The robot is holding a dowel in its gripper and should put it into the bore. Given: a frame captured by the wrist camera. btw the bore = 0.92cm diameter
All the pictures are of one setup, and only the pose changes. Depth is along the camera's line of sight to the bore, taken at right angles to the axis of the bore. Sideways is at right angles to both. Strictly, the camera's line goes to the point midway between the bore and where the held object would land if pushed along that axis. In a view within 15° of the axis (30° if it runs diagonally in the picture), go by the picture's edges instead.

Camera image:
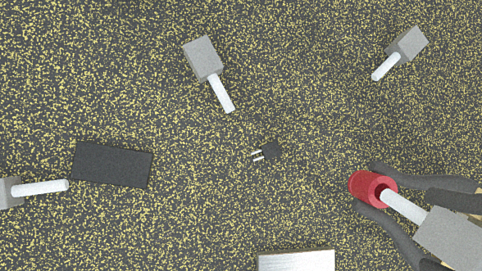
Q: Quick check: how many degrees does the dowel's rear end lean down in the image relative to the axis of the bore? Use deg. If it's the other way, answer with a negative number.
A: 10
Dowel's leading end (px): [384, 194]
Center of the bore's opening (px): [382, 192]
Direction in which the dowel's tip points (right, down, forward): [-0.40, -0.34, 0.85]

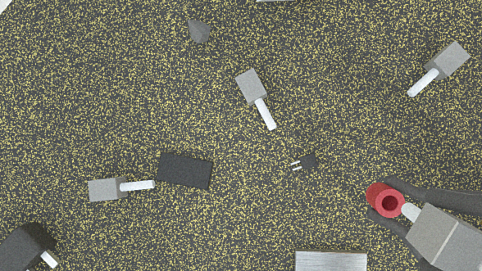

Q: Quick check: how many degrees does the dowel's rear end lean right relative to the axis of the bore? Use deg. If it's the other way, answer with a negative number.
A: 0
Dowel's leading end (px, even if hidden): [407, 209]
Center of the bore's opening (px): [390, 203]
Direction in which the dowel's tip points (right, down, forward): [0.08, -0.10, 0.99]

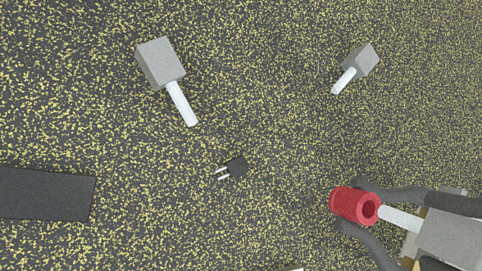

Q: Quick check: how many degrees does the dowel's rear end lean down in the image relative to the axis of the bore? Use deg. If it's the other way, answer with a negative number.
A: 4
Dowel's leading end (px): [381, 211]
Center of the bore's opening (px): [369, 209]
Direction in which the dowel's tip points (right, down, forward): [-0.42, -0.12, 0.90]
